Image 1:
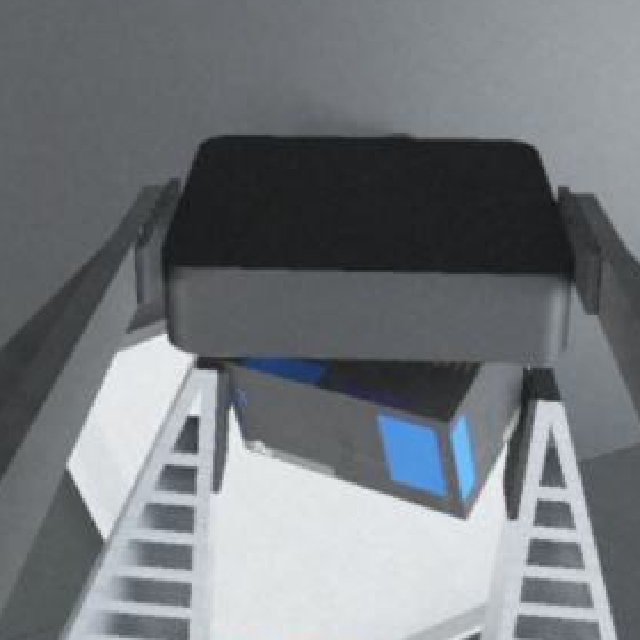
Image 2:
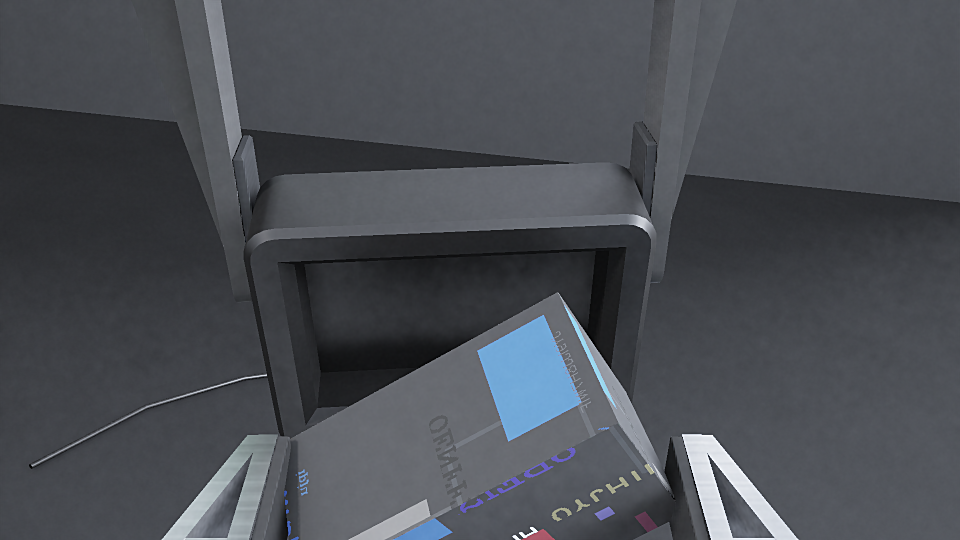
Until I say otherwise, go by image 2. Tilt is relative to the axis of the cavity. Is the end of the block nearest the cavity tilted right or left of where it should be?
left
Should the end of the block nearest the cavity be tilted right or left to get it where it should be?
right
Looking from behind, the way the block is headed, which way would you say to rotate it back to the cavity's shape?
Clockwise.
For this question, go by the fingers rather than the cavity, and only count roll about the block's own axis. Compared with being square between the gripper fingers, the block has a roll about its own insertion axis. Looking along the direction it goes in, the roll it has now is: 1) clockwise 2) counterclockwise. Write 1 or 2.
2
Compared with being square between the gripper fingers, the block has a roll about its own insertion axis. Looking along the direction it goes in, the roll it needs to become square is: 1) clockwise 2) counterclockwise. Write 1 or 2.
1
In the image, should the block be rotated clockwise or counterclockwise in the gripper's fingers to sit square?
clockwise
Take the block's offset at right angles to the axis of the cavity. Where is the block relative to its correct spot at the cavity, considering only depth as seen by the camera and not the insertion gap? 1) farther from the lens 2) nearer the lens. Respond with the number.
1
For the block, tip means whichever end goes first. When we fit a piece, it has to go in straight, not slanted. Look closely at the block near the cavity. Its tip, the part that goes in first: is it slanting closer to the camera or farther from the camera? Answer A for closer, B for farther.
A
